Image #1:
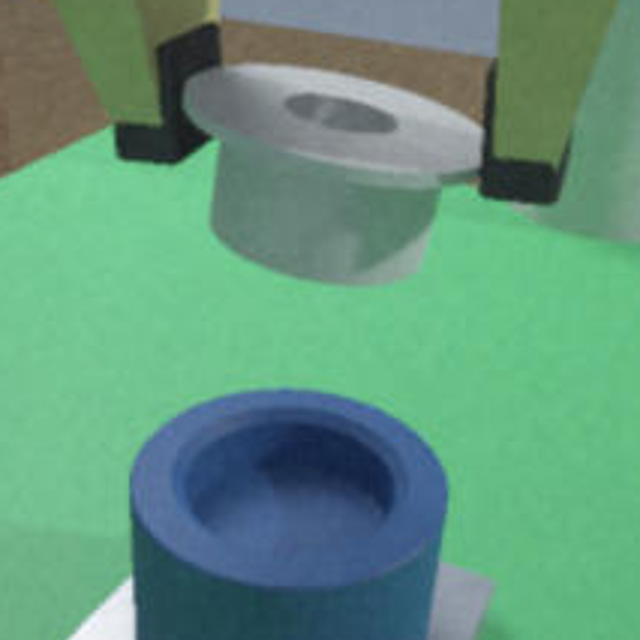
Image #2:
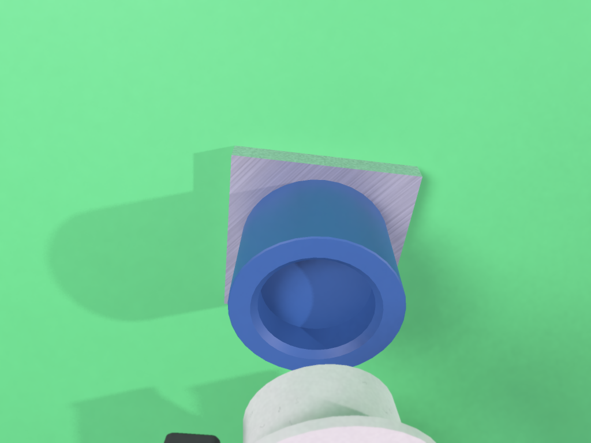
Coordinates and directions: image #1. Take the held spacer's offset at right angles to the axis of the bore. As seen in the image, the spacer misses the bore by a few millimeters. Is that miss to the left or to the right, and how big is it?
To the right, 1.6 mm
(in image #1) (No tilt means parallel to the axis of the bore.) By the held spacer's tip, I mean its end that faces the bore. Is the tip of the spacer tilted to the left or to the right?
The tip is tilted to the left.
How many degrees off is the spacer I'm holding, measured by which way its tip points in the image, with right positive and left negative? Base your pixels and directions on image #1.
-7°
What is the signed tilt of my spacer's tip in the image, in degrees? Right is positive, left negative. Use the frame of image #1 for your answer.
-7°
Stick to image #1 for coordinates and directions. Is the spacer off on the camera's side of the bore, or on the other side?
the other side
